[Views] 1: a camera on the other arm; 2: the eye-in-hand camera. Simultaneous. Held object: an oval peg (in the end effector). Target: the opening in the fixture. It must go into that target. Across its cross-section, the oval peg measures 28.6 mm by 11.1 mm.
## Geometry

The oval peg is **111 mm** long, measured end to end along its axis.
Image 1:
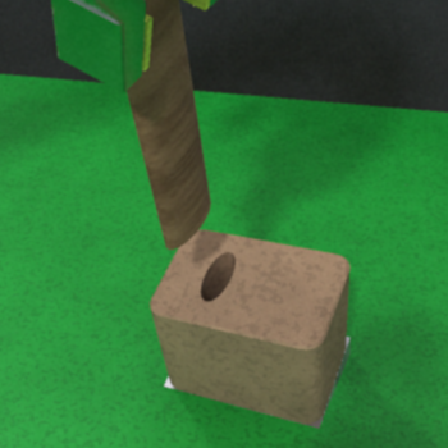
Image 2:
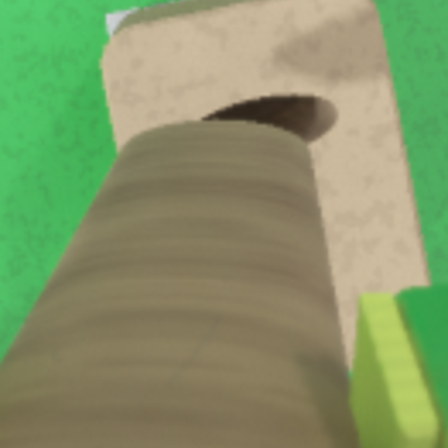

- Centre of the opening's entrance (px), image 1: (218, 276)
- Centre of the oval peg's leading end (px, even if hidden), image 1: (188, 224)
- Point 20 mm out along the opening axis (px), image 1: (213, 244)
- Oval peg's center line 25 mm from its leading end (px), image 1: (179, 180)
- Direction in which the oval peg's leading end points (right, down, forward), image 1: [0.17, 0.51, 0.84]
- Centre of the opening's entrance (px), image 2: (261, 128)
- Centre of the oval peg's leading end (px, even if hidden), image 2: (215, 153)
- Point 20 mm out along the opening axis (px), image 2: (272, 145)
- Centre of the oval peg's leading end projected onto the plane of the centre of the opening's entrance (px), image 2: (204, 116)
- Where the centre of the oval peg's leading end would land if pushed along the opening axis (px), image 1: (200, 290)

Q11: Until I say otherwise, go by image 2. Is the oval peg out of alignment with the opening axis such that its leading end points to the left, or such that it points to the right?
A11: Right

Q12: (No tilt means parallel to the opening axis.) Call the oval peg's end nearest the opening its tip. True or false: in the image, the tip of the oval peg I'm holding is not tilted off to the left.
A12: True

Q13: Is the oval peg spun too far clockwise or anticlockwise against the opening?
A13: clockwise

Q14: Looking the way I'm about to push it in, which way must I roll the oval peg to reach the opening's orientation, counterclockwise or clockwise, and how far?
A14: Counterclockwise, 11.0°.

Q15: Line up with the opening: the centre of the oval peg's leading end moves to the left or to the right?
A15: Right

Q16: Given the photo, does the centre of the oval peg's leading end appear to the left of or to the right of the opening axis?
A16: Left

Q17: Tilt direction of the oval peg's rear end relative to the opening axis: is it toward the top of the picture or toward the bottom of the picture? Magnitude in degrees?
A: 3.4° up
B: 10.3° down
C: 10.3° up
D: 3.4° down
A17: D

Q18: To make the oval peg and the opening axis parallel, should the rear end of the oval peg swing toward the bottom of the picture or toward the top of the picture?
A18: Up

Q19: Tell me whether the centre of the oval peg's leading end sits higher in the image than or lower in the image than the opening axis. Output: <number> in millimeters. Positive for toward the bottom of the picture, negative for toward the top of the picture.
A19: -2

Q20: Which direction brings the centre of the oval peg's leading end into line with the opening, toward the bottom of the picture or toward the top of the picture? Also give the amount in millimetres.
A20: 2 mm down
